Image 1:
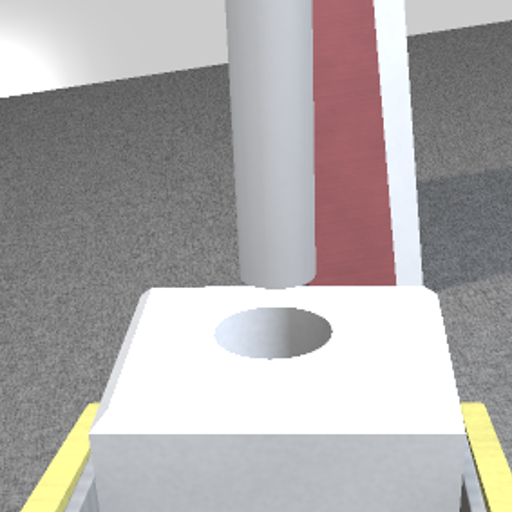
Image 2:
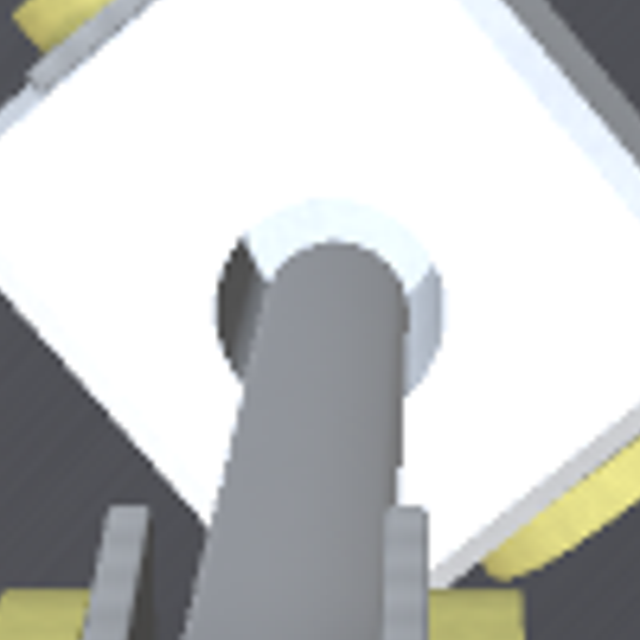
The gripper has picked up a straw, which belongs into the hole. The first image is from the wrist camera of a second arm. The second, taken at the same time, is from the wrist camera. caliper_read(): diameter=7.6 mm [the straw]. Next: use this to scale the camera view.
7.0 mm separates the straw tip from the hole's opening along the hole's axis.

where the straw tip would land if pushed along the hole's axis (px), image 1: (279, 337)
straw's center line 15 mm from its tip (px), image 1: (272, 123)
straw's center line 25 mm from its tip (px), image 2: (319, 426)
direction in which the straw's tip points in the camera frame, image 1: [0.02, 0.85, 0.53]
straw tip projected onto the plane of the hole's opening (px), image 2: (339, 287)
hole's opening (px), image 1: (273, 331)
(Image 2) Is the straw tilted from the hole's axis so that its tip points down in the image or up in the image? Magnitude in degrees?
0°
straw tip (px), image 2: (335, 313)
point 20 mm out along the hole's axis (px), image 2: (318, 394)
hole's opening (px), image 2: (329, 312)
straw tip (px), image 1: (277, 274)
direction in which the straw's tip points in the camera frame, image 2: [0.04, -0.31, 0.95]
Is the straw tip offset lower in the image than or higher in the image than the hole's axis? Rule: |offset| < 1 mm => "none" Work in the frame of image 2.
higher
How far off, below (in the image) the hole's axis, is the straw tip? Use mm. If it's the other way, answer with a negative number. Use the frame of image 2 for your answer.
-1.4
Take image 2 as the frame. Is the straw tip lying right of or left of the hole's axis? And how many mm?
0.5 mm right
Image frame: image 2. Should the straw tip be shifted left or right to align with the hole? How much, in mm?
0.5 mm left
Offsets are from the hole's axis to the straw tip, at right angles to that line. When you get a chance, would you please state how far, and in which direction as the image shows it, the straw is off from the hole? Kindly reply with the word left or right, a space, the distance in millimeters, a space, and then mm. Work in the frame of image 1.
right 0.6 mm
